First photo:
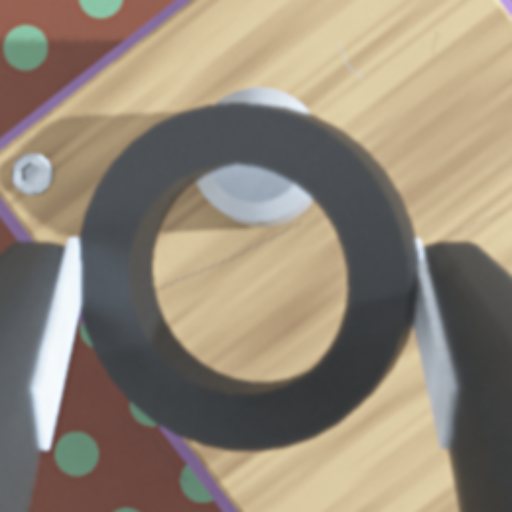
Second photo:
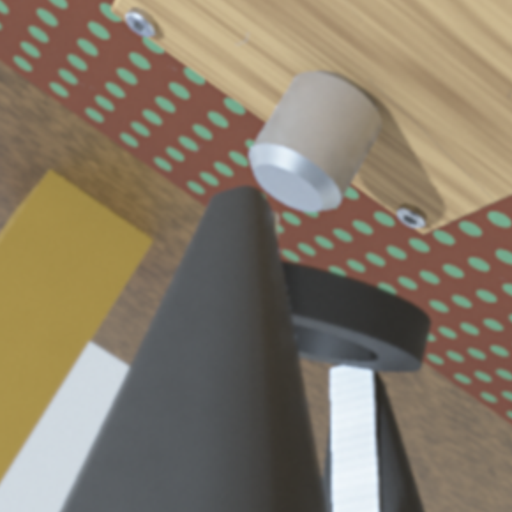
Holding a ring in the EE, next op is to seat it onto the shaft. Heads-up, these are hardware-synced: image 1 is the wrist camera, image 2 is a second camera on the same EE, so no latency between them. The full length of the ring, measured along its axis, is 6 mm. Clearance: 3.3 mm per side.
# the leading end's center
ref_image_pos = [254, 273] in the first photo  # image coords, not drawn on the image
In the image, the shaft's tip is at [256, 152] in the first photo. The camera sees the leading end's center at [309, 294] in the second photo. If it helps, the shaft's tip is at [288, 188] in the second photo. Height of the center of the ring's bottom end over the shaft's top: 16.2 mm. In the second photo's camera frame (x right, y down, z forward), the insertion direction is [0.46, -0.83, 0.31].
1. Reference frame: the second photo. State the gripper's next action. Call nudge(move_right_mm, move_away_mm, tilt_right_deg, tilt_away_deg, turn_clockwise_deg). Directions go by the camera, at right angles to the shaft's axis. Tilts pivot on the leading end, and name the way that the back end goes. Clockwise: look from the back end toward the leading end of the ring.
nudge(-10.1, 9.8, -15, -7, 0)
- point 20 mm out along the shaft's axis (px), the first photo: [244, 128]
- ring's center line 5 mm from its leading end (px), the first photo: [238, 279]
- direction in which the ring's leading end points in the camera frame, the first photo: [0.32, -0.15, 0.94]
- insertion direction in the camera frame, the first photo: [0.07, -0.02, 1.00]
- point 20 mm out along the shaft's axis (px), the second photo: [222, 299]
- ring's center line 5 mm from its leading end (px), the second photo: [300, 329]
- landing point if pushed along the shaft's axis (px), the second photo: [362, 199]
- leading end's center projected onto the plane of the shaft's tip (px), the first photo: [263, 275]
